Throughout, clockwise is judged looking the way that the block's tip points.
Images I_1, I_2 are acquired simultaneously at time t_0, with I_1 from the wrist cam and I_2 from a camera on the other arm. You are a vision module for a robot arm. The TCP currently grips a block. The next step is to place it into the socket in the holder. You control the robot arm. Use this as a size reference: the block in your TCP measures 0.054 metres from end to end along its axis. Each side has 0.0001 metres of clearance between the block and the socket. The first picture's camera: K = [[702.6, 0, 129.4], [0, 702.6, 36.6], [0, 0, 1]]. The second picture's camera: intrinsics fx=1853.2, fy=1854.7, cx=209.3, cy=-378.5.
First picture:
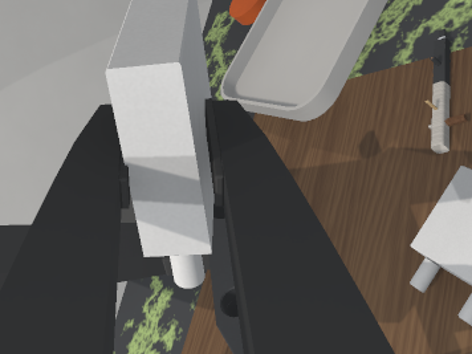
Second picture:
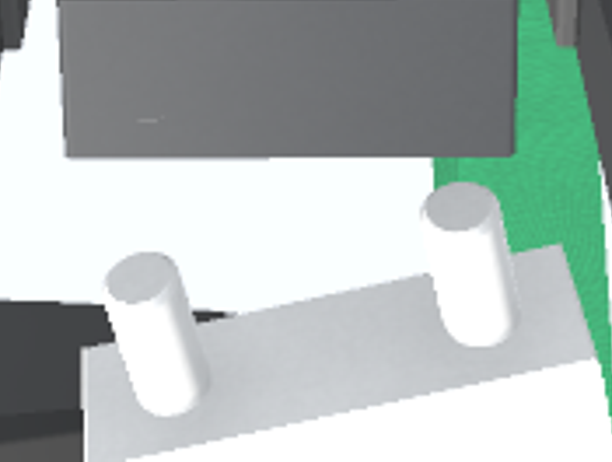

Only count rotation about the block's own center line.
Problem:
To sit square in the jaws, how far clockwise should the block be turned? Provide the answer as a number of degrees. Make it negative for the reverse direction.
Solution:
-6
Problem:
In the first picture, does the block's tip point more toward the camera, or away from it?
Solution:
Away
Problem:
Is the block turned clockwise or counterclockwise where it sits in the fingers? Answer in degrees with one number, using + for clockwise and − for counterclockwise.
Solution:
+6
